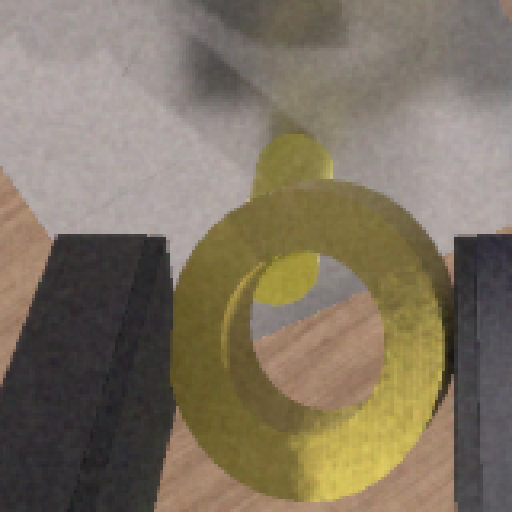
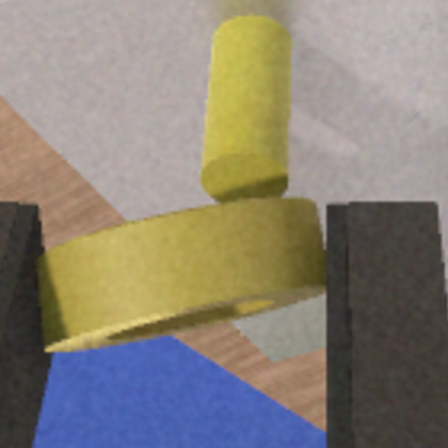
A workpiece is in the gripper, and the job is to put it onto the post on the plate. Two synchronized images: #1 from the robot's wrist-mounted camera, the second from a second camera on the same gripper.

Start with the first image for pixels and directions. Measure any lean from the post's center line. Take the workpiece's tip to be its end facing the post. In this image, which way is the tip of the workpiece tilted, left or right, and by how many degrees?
Right, 16 degrees
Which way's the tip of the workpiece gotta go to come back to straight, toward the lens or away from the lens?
Toward
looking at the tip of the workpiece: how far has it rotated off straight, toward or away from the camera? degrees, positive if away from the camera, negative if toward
+25°
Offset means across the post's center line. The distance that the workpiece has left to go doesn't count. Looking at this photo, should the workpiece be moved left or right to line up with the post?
It should be moved left.
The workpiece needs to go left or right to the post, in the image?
Left
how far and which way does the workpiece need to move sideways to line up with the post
7.0 mm left
